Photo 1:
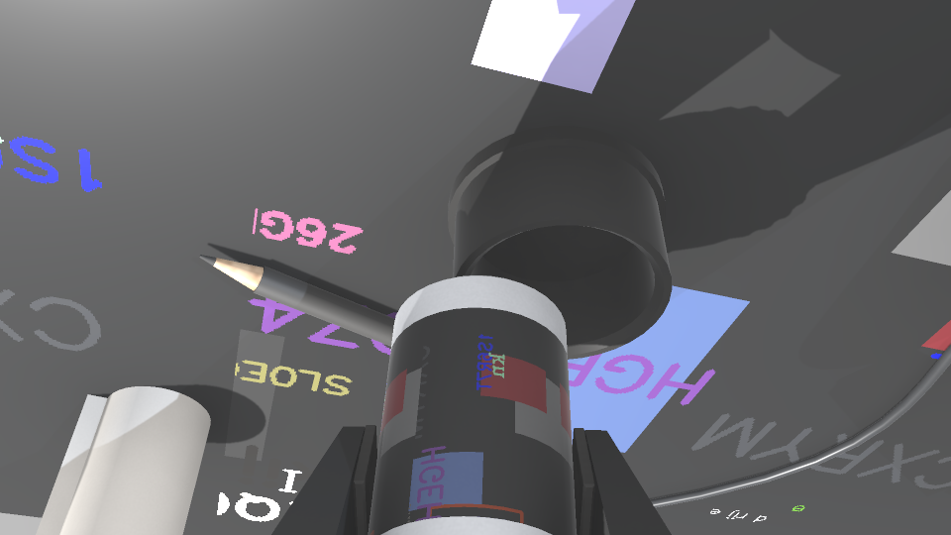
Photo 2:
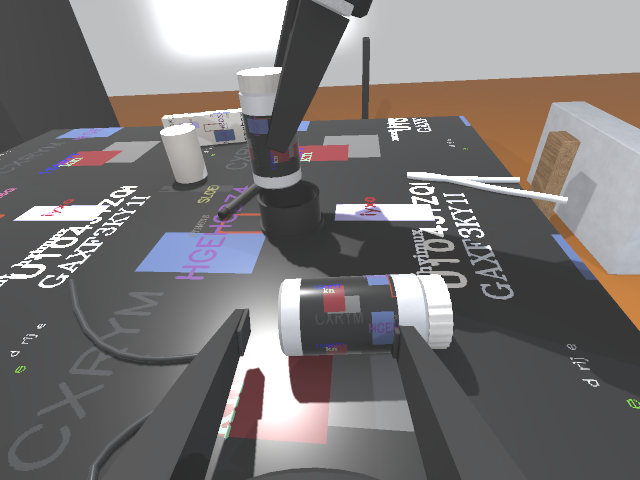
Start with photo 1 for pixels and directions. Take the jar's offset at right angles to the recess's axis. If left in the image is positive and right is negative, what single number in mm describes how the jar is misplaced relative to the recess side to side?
+20.9 mm

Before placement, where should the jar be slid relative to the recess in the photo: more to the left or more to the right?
It should be slid more to the right.

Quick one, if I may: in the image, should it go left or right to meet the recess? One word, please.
right

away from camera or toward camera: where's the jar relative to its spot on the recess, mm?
away from camera, 5.6 mm
